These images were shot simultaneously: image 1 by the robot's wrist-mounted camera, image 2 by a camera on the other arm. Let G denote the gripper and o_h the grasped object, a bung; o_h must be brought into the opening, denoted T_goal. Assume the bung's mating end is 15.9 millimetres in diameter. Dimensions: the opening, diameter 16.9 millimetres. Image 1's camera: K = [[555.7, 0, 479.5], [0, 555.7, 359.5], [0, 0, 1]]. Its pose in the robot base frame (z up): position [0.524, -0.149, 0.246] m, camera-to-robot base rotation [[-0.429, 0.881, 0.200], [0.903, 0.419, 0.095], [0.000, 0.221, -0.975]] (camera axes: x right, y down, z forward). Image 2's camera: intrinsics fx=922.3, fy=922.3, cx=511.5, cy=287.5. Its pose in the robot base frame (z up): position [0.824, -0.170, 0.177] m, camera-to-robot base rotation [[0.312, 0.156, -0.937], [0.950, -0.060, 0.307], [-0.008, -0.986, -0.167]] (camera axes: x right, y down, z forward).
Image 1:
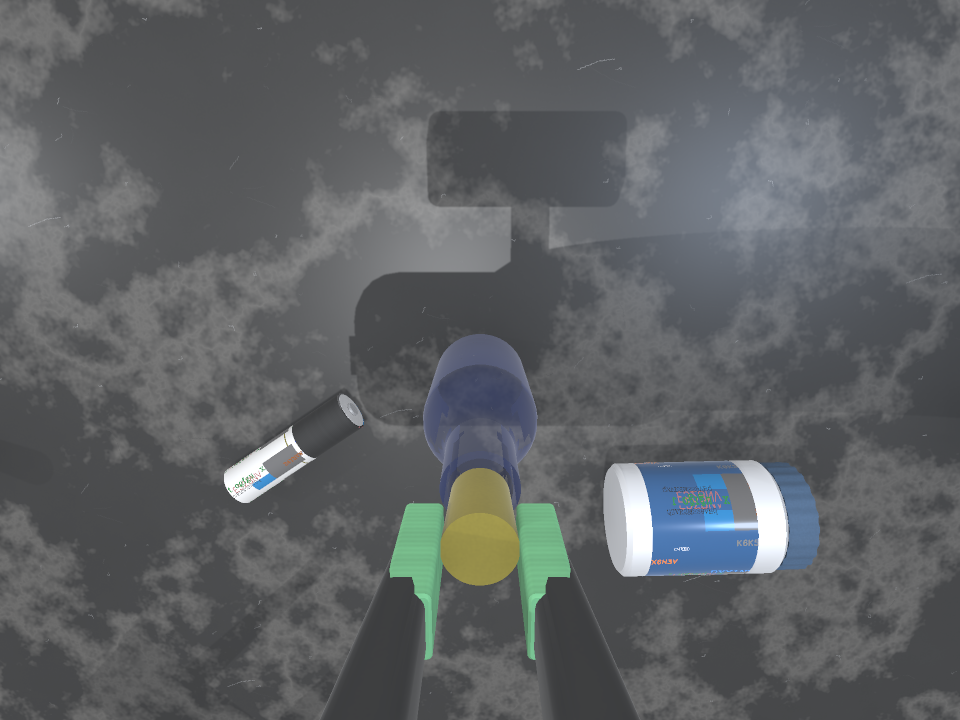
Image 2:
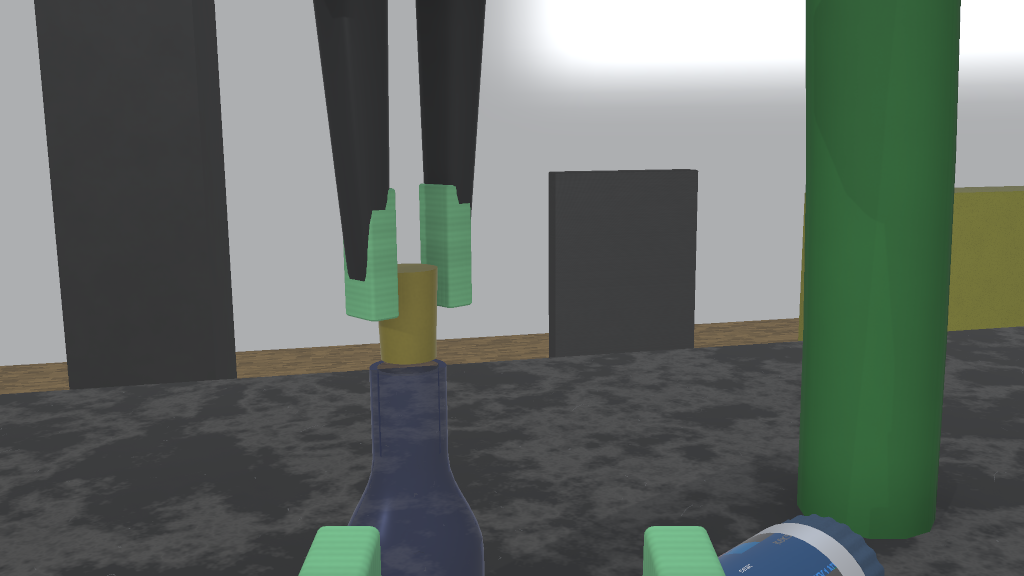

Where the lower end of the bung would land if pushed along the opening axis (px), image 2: [409, 366]
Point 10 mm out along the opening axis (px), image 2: [407, 330]
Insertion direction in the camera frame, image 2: [0.01, 0.99, 0.17]
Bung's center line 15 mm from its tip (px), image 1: [480, 526]
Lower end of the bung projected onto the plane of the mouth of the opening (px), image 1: [480, 491]
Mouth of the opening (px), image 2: [408, 366]
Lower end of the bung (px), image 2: [408, 357]
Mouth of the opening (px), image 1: [480, 489]
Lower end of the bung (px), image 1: [480, 495]
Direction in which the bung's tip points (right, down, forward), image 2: [0.01, 0.99, 0.17]
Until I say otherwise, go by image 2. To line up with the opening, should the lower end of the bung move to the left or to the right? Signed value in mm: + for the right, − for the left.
-0.3
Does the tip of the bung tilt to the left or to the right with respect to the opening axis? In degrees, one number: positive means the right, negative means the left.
0
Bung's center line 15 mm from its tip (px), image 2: [407, 303]
